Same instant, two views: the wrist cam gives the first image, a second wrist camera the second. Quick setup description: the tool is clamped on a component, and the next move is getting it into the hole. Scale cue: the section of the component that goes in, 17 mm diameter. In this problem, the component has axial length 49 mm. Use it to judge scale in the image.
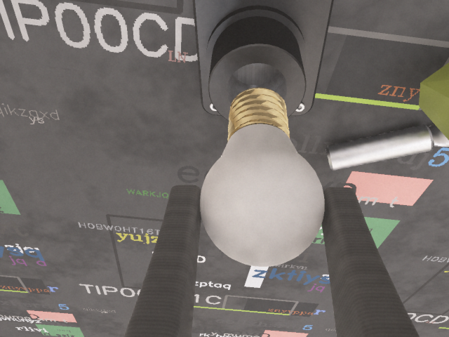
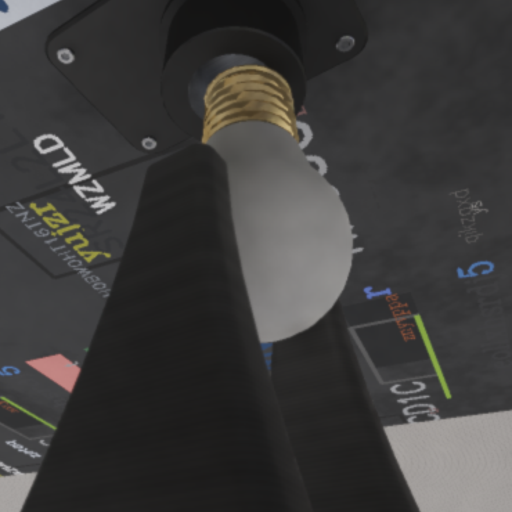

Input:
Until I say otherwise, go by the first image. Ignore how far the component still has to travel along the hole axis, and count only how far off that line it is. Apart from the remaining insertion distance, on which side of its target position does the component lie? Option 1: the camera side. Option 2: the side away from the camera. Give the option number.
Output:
2
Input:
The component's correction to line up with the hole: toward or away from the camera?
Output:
Toward
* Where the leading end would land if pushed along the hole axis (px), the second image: (247, 84)
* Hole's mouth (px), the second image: (233, 93)
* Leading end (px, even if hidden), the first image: (257, 110)
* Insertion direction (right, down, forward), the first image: [0.04, -0.72, 0.69]
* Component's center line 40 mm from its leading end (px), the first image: (261, 221)
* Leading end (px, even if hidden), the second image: (248, 99)
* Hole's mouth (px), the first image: (256, 90)
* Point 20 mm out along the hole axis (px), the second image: (233, 162)
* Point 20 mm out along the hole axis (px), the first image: (258, 134)
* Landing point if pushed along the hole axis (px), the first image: (257, 100)
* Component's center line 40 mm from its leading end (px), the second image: (255, 271)
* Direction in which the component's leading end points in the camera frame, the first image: [0.04, -0.72, 0.69]
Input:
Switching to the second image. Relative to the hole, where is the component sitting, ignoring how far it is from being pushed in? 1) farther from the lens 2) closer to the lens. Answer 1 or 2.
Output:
2
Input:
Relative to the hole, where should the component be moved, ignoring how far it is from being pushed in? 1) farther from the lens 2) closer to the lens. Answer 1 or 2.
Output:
1
